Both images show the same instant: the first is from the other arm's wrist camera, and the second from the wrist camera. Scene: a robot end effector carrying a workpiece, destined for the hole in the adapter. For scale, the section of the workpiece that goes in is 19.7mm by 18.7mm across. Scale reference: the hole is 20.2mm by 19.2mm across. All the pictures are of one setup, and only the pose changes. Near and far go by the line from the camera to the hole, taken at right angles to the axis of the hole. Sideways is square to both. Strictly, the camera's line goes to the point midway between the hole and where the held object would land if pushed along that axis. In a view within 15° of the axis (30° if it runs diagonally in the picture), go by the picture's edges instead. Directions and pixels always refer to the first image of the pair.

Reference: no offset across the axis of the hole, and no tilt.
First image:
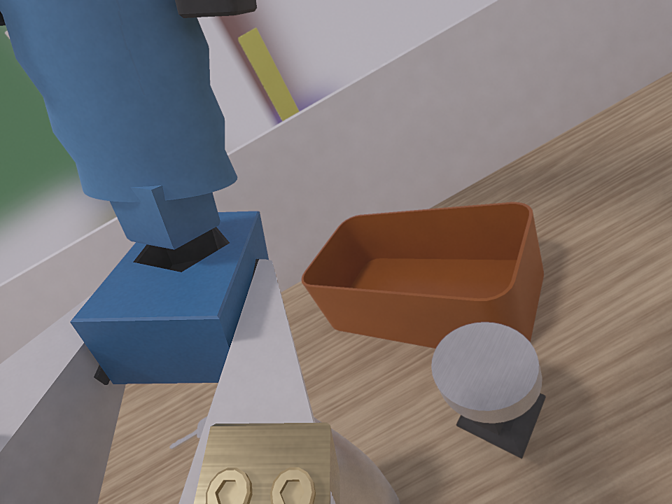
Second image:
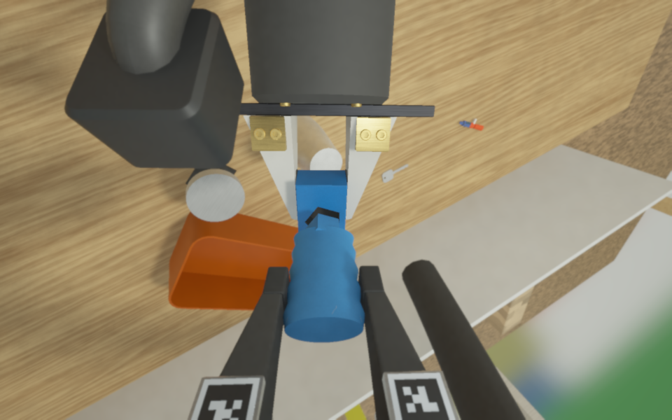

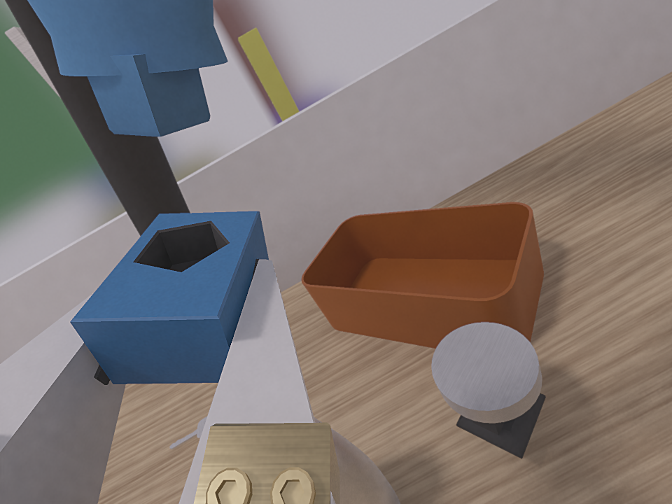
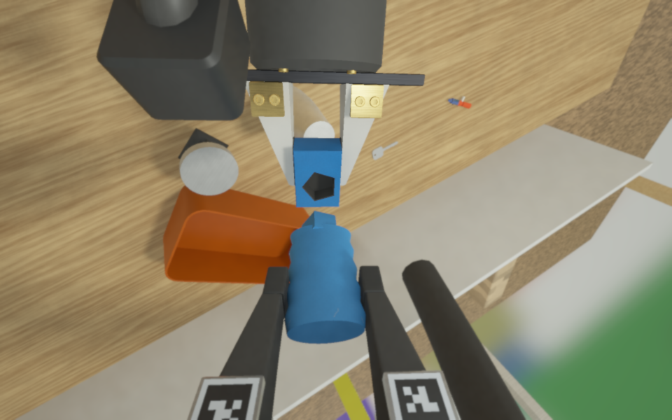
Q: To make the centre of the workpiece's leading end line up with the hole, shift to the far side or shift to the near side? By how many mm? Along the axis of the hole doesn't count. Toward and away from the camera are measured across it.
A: near side, 7 mm

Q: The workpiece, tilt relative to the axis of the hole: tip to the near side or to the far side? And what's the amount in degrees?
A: 0°
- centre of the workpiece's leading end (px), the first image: (164, 123)
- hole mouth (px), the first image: (183, 244)
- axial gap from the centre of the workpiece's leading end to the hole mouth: 26 mm

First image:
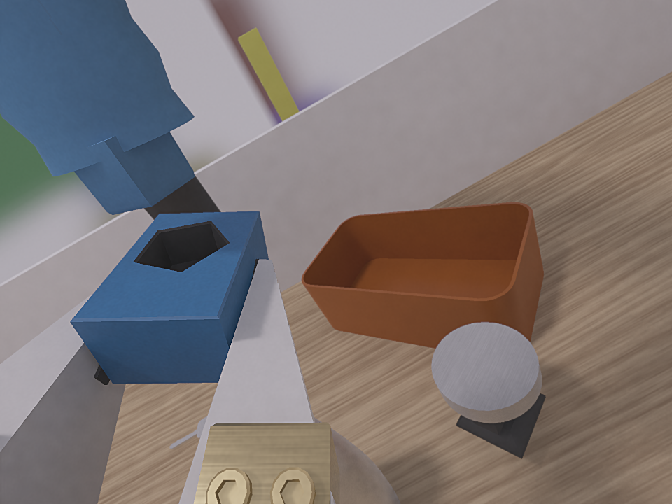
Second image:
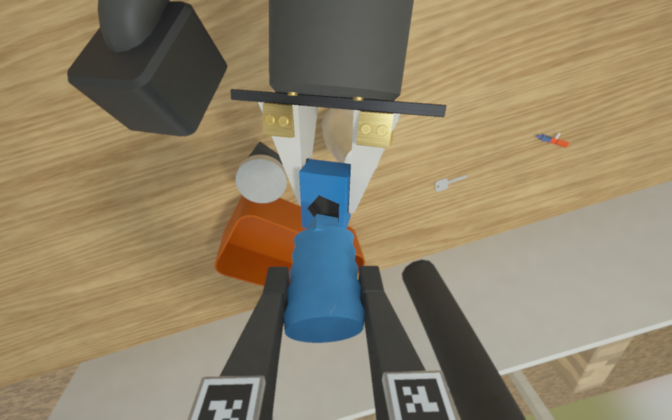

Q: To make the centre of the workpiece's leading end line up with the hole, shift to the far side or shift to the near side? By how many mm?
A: near side, 4 mm

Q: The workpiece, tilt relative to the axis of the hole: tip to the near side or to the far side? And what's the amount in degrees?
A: near side, 9°
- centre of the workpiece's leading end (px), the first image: (155, 191)
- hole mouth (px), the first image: (183, 244)
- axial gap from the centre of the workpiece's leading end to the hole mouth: 13 mm

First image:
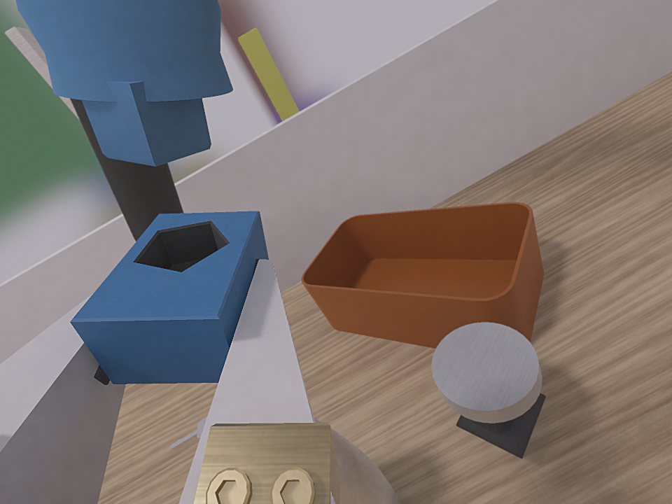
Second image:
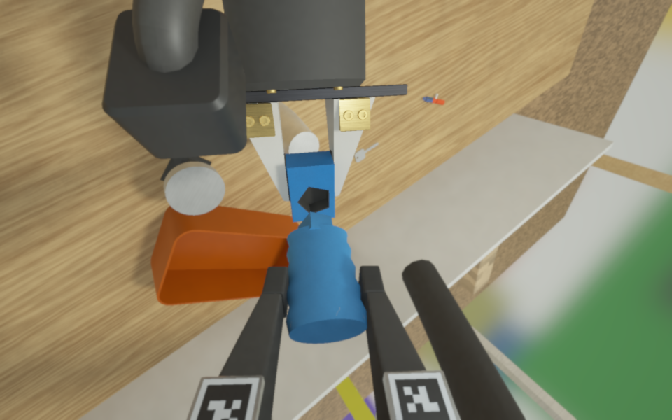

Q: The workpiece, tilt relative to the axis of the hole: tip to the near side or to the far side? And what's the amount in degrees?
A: far side, 1°
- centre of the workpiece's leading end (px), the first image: (162, 147)
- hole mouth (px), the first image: (183, 244)
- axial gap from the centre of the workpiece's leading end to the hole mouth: 23 mm

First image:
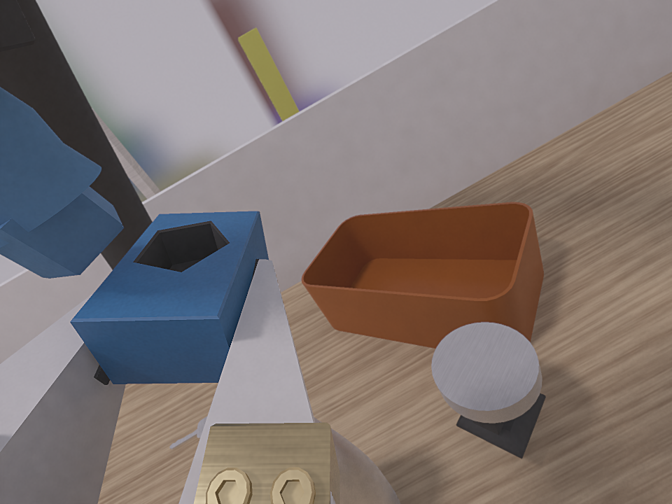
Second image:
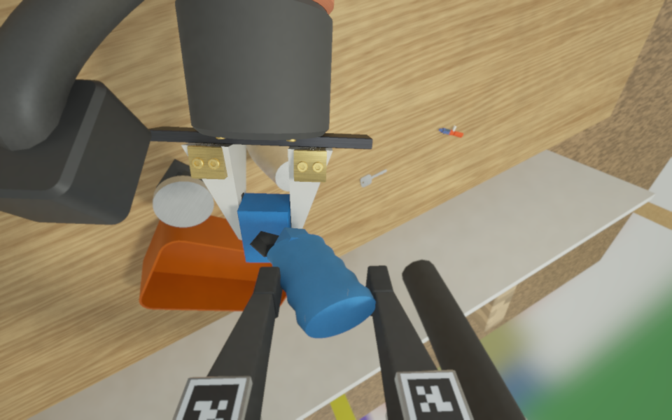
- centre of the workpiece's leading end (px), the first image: (89, 244)
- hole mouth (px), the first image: (183, 244)
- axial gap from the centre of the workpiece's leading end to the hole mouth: 7 mm
